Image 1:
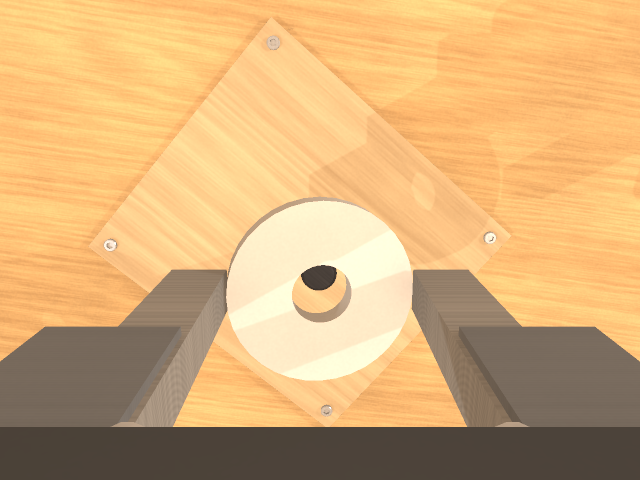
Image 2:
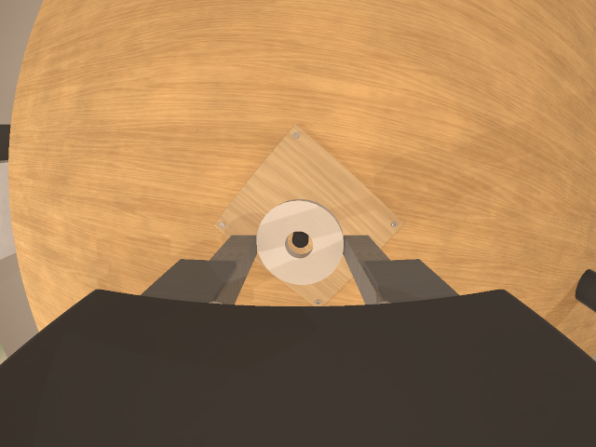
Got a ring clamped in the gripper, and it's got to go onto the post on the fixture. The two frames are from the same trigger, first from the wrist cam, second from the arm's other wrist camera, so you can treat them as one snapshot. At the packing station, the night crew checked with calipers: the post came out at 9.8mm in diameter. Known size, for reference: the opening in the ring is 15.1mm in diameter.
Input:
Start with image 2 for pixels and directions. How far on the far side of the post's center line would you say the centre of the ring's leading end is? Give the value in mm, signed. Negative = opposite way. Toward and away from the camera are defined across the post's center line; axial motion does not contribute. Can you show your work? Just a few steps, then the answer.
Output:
Image 2: leading end at (300, 241), post at (300, 240)
Image 1: leading end at (317, 285), post at (318, 274)
Let g be the gap along the axis, d the offset away from image 2's camera, and s the offset to the right in image 2
s ≈ 0.3 mm
In image 2 it looks 0.5 mm out along the axis: 0.3 g + 0.95 d = 0.5
In image 1 it looks 2.9 mm out along the axis: 0.29 g - 0.94 d - 0.19 s = 2.9
Solving: g = 5.9 mm, d = -1.3 mm
=> -1.3

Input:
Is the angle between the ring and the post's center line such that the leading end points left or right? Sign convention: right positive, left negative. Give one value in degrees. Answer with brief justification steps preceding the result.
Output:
Leading end at (300, 241)
10 mm back along its center line: (297, 246)
If it were straight, that would be at (300, 247)
The difference has a component of 2.4 px left
At about 1.94 px/mm, that's 2.4 / 1.94 = 1.2 mm
Its back end leans asin(1.2 / 10) = 7° that way, so its leading end points right
=> 7
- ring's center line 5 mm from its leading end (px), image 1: (320, 292)
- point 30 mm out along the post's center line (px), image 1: (323, 314)
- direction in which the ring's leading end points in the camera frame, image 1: [-0.15, -0.23, 0.96]
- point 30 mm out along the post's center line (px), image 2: (298, 259)
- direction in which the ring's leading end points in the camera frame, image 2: [0.15, -0.22, 0.96]
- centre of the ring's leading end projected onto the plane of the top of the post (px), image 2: (301, 238)
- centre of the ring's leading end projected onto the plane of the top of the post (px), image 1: (317, 279)

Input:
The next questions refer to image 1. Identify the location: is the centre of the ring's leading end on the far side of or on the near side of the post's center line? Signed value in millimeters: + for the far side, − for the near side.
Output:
1.3

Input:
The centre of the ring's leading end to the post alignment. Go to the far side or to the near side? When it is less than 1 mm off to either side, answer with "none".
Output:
near side

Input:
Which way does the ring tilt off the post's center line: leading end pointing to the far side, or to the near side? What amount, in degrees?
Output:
near side, 1°

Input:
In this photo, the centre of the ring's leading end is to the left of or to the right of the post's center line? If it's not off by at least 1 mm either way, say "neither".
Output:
neither
